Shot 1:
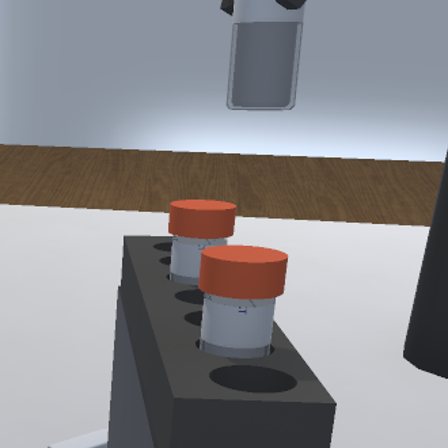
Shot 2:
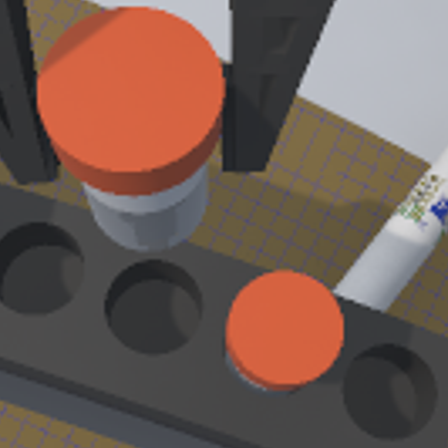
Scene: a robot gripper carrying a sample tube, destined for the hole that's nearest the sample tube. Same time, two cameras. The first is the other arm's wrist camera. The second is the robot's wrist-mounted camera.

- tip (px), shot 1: (259, 109)
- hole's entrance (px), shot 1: (219, 319)
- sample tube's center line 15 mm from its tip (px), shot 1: (265, 51)
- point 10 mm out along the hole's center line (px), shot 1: (222, 286)
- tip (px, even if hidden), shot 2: (149, 197)
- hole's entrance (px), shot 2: (153, 306)
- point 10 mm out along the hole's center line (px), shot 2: (153, 297)
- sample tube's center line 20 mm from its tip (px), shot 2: (142, 156)
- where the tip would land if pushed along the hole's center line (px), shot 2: (153, 279)
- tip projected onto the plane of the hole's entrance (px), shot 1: (237, 318)
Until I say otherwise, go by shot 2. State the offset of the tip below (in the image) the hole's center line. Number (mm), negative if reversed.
-6
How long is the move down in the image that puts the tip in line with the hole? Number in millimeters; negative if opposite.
6
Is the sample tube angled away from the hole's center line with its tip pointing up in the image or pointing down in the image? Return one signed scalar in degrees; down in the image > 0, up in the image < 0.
0.1
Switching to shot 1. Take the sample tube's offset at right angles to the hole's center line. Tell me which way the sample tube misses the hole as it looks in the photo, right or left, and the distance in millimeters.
Right, 5 millimeters
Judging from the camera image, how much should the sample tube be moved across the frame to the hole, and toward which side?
5 mm toward the left
